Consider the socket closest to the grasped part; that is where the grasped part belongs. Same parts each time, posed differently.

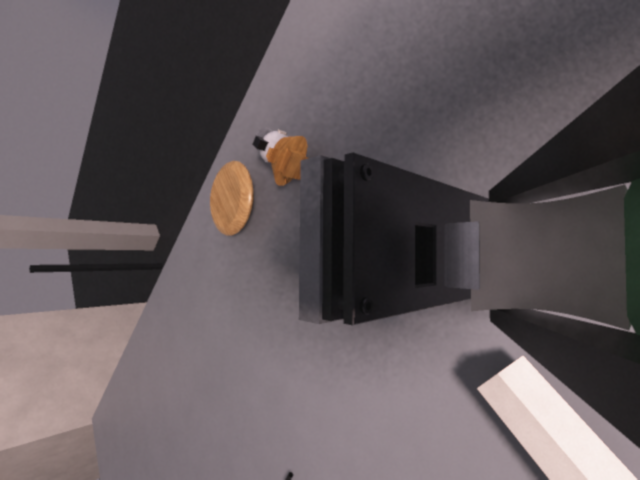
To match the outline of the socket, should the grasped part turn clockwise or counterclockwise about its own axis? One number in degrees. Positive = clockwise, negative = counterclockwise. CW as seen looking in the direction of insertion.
0

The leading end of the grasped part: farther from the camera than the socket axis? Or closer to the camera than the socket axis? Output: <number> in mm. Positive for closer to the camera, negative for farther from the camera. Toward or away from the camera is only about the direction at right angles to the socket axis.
0.0

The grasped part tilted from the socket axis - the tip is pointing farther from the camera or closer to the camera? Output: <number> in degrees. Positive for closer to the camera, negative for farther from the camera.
0

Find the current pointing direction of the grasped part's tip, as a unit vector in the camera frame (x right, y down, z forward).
[-0.71, 0.02, 0.70]

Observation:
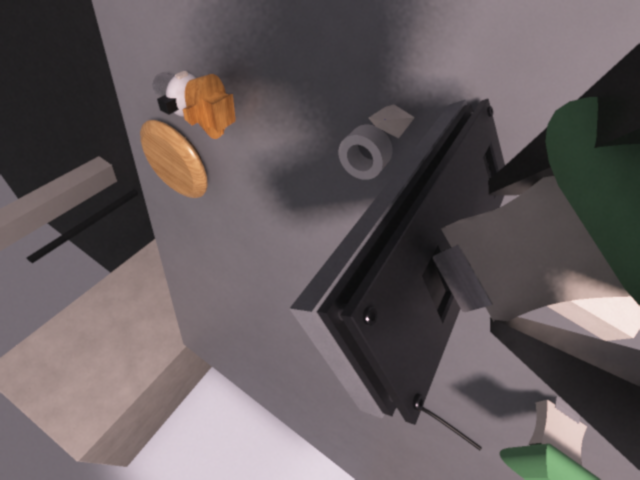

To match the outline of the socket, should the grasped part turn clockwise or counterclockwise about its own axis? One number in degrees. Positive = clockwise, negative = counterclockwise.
-25

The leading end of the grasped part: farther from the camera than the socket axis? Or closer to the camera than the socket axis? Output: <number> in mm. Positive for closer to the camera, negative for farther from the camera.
-2.7

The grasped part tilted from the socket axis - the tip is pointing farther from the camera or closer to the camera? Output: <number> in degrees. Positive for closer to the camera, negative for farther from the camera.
-15

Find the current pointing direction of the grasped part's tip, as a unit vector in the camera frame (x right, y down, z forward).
[-0.50, 0.39, 0.77]
